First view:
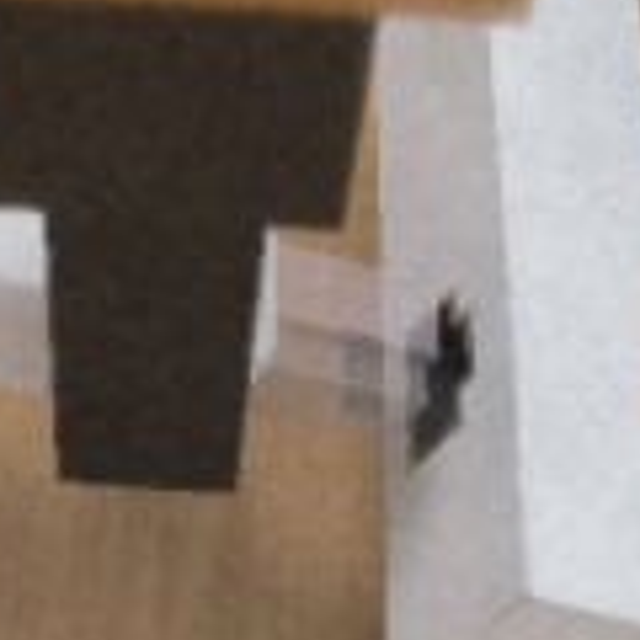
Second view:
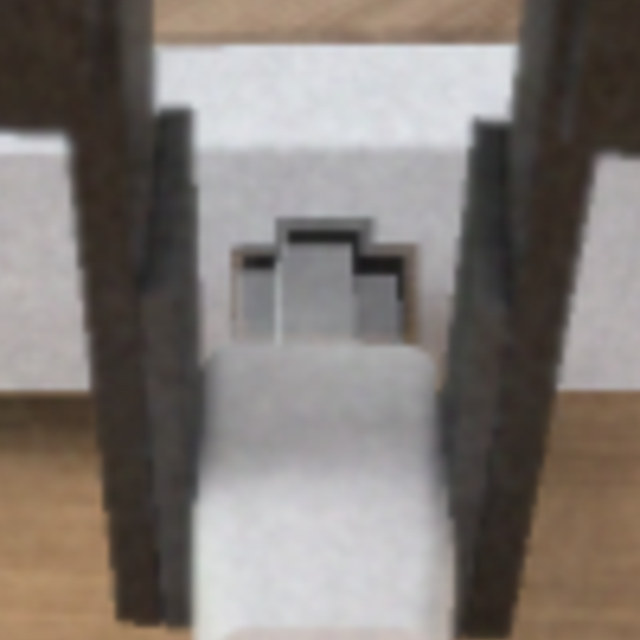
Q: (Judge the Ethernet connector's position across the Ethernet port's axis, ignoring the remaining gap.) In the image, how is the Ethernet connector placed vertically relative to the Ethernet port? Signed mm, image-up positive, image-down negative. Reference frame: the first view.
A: +0.8 mm

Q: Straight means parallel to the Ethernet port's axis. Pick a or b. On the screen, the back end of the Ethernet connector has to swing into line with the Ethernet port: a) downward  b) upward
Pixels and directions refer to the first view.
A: b

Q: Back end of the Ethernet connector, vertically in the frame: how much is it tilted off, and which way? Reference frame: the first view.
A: 2°, down
